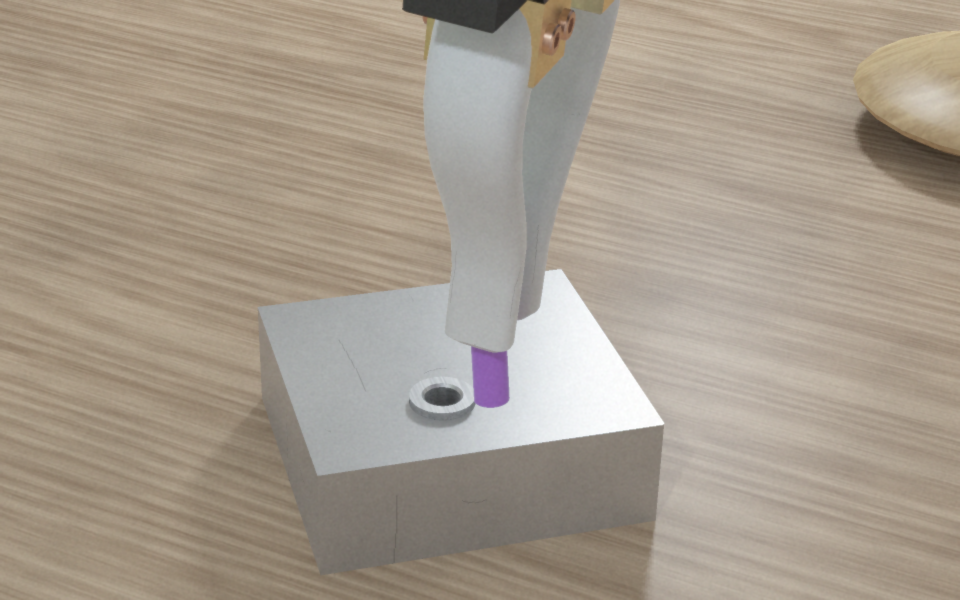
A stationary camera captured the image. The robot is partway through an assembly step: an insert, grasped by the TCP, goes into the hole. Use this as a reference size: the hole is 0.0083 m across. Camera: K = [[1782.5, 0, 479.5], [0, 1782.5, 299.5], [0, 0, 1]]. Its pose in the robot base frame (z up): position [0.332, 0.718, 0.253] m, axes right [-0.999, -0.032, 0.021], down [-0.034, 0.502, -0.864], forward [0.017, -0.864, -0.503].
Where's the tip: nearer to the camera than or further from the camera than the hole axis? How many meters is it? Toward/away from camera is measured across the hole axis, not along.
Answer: Nearer, 0.0123 m
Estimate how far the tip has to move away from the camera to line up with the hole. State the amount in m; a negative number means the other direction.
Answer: 0.0123
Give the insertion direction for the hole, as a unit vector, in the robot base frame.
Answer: [0.00, 0.00, -1.00]
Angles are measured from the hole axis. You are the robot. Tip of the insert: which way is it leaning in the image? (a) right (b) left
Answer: a
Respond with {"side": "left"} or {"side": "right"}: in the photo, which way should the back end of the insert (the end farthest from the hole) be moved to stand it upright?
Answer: {"side": "right"}
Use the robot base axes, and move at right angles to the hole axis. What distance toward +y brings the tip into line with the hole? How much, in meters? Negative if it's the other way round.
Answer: -0.0120
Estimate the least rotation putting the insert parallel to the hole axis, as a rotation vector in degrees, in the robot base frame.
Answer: [-3, -4, 0]
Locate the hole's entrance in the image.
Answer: (442, 394)
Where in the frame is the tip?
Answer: (491, 398)
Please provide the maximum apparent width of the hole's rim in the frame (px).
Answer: 36 px
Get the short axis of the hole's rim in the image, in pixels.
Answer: 20 px
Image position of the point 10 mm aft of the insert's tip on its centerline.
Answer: (489, 359)
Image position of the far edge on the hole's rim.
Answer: (442, 384)
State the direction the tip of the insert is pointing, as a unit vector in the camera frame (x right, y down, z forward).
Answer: [0.05, 0.89, 0.46]
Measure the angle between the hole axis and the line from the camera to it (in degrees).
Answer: 57 degrees
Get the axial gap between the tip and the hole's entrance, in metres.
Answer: 0.0072 m
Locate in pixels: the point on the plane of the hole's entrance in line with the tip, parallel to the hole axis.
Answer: (491, 425)
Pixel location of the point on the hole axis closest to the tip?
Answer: (442, 367)
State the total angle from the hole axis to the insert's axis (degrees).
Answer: 5 degrees
